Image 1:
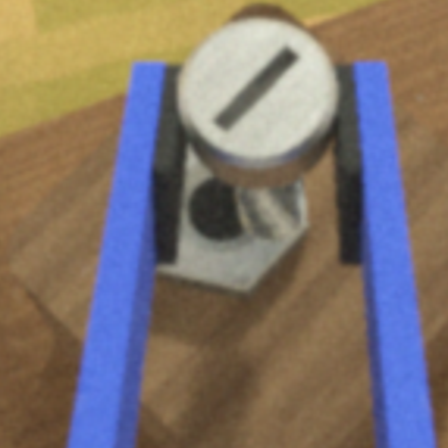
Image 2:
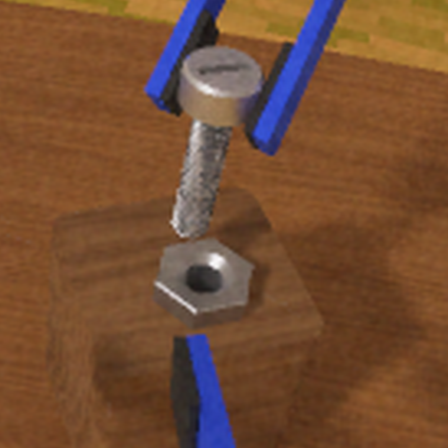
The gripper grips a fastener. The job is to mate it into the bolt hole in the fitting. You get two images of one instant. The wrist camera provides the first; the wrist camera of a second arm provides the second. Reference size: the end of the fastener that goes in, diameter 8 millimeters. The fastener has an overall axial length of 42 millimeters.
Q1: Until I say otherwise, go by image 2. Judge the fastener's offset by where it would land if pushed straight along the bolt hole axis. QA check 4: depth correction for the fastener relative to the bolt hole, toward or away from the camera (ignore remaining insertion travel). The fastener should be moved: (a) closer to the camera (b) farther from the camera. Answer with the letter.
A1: a
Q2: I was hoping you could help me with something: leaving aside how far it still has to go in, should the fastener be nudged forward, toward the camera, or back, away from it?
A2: forward
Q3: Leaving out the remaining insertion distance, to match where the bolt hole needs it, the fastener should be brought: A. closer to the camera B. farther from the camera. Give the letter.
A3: A
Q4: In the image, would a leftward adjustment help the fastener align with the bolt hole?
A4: No
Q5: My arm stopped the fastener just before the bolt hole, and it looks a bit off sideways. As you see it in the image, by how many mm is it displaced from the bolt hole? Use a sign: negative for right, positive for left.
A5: +5.1 mm
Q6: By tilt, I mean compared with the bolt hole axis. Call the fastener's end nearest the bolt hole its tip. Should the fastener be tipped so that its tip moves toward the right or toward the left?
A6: Its tip should move toward the right.
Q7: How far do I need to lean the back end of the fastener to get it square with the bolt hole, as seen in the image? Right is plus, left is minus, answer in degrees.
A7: -2°
